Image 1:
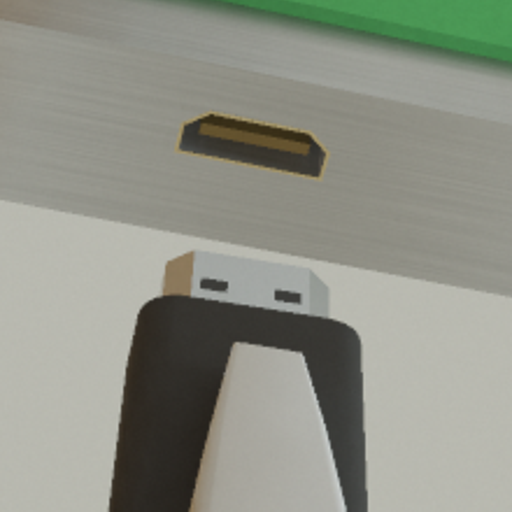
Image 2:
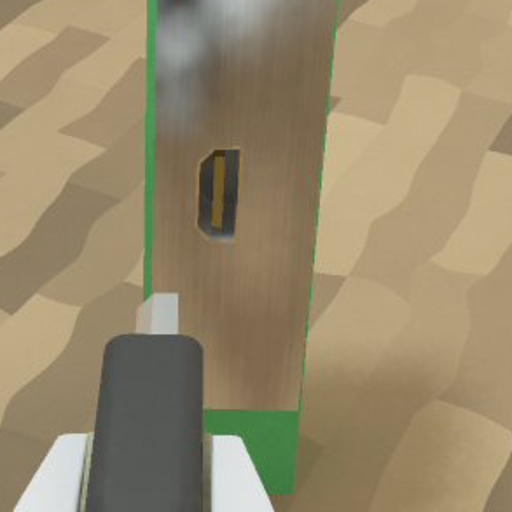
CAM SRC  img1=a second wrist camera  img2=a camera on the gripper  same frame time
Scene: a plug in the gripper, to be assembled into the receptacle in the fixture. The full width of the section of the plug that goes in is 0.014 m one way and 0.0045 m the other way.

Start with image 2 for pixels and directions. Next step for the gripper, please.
Move the plug 7 mm right and 1 mm towards the camera. Then slide it straight in.
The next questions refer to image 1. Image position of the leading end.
(247, 277)
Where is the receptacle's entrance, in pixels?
(254, 143)
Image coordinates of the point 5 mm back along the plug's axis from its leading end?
(245, 317)
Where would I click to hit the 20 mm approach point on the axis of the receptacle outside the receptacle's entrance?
(244, 275)
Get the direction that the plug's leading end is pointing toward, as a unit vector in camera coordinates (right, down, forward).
[-0.04, -0.51, 0.86]
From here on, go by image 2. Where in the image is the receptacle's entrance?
(218, 195)
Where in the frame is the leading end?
(158, 341)
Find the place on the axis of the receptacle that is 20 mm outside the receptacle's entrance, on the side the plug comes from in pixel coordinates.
(217, 292)
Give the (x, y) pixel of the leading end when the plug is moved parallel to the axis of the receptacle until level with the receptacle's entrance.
(167, 200)
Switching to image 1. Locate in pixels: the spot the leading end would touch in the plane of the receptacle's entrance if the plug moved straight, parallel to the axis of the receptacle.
(260, 88)
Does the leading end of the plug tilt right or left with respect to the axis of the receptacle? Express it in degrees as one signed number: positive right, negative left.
-1
